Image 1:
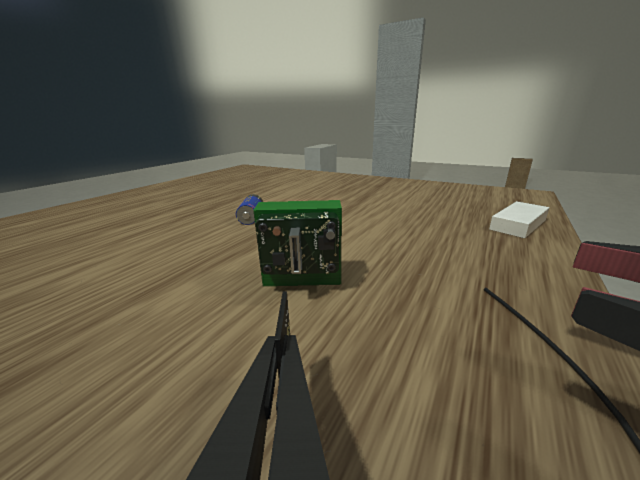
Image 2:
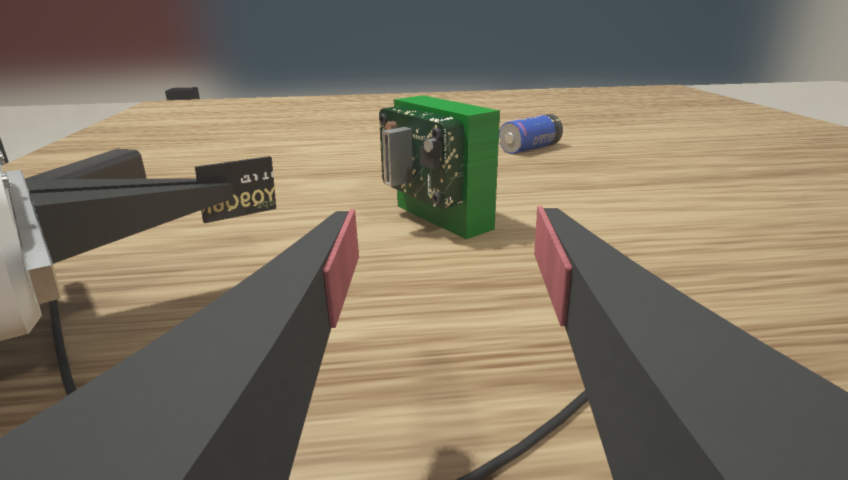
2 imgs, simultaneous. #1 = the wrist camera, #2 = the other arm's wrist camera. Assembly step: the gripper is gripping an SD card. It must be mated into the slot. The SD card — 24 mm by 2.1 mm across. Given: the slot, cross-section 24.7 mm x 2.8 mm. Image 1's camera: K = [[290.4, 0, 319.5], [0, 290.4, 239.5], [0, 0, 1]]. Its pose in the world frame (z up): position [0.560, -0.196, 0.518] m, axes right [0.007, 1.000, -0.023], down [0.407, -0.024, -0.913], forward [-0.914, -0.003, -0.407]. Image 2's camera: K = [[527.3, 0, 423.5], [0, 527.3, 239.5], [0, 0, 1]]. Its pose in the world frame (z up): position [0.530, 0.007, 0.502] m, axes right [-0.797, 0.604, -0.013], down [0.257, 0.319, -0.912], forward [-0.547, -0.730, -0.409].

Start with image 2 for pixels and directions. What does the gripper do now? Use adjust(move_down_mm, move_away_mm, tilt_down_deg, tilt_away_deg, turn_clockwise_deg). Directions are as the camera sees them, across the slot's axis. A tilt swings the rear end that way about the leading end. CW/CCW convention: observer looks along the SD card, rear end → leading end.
adjust(-0.1, 0.2, 2, 2, 0)
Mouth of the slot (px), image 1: (295, 255)
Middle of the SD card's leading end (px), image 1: (286, 313)
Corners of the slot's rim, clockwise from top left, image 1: (291, 238), (296, 238), (298, 271), (294, 271)
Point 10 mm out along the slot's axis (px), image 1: (294, 262)
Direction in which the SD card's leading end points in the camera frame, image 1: [-0.03, -0.37, 0.93]
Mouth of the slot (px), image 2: (386, 159)
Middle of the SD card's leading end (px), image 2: (273, 182)
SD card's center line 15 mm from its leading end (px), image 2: (240, 188)
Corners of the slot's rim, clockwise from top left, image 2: (384, 134), (387, 135), (389, 183), (386, 181)
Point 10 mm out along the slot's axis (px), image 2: (369, 162)
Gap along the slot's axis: 60.4 mm
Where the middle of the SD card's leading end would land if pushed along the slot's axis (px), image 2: (386, 159)
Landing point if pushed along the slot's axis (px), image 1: (295, 255)
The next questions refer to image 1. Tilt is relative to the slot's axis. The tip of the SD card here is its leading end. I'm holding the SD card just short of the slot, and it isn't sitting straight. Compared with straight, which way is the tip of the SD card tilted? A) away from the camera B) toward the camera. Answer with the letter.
A
